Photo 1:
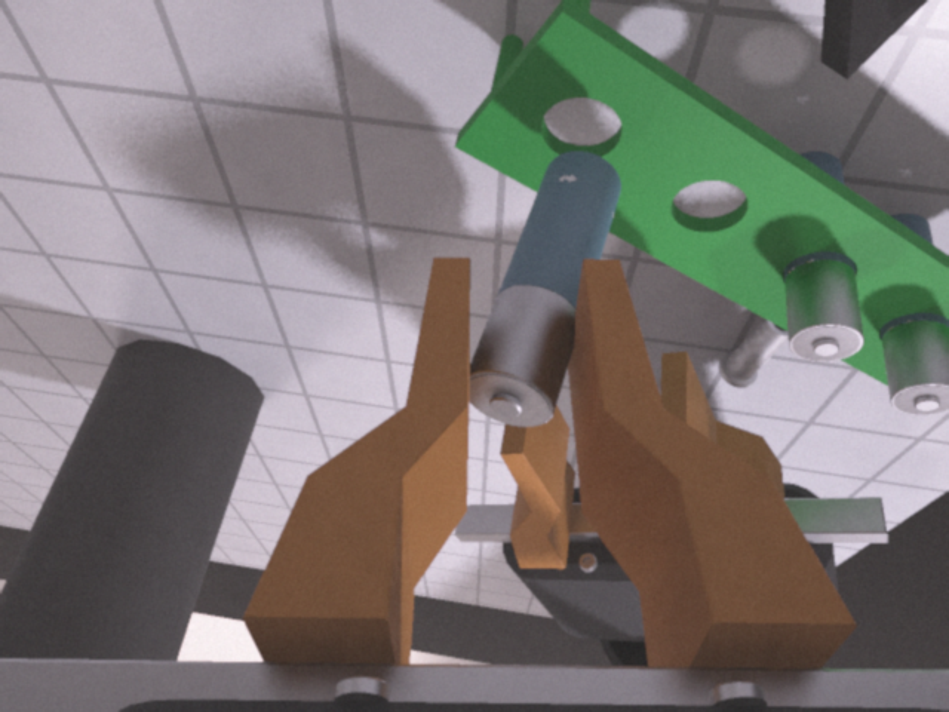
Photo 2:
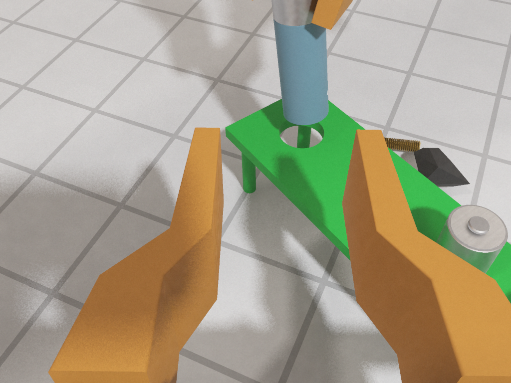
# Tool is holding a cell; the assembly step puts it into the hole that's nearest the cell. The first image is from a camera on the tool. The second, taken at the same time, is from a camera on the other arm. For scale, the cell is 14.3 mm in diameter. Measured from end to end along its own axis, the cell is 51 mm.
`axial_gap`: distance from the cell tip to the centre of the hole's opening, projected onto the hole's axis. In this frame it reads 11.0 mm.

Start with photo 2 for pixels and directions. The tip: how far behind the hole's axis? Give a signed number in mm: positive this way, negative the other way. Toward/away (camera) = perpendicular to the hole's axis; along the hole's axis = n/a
-2
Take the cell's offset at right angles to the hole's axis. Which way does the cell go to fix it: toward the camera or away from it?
Away from the camera, 2 mm.
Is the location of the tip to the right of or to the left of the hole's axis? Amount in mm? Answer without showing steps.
1 mm right
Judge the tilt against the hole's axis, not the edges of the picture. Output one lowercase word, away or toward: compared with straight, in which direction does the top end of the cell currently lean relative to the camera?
away
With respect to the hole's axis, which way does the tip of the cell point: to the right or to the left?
Right
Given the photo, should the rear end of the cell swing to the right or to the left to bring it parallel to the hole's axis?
Right
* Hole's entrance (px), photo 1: (581, 130)
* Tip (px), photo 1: (583, 181)
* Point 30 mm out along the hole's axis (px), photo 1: (565, 252)
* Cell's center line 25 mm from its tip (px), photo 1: (549, 279)
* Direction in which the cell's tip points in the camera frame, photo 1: [0.30, -0.78, 0.55]
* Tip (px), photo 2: (305, 112)
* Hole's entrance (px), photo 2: (301, 131)
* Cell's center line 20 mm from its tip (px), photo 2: (302, 56)
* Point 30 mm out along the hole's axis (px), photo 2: (307, 57)
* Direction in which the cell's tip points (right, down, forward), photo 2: [0.12, 0.71, 0.69]
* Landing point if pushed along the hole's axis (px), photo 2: (303, 137)
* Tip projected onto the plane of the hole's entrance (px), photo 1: (588, 139)
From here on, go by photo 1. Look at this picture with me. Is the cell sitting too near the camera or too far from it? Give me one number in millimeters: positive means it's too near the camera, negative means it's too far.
-2 mm
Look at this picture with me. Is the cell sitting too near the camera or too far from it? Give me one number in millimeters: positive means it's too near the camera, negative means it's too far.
-2 mm
